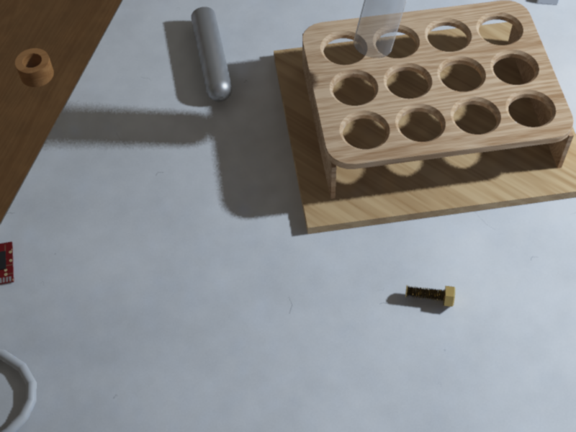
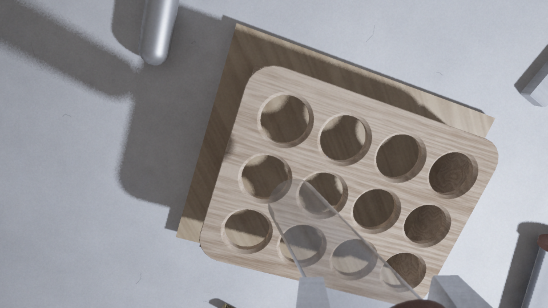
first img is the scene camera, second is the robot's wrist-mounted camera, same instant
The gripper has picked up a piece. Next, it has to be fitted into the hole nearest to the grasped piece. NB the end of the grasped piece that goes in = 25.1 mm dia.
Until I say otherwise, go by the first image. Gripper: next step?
Swing the piece's rear end 9° left and 6° closer to the camera, pivoting on its leading end. Shift the piece 10.0 mm left and 6.6 mm closer to the camera. Then guide it straight in.
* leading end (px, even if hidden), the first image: (372, 45)
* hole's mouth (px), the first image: (354, 87)
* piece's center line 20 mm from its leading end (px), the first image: (379, 21)
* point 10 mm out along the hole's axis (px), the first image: (354, 77)
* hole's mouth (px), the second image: (265, 178)
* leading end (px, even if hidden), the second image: (292, 201)
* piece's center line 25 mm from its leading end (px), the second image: (310, 226)
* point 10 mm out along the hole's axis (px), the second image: (266, 185)
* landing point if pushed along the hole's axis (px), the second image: (285, 178)
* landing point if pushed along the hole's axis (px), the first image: (369, 80)
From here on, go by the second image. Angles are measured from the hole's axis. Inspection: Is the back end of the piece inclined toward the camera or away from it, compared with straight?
The back end is inclined 2° away from the camera.
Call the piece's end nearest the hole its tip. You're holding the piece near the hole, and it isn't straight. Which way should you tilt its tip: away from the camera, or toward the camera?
away
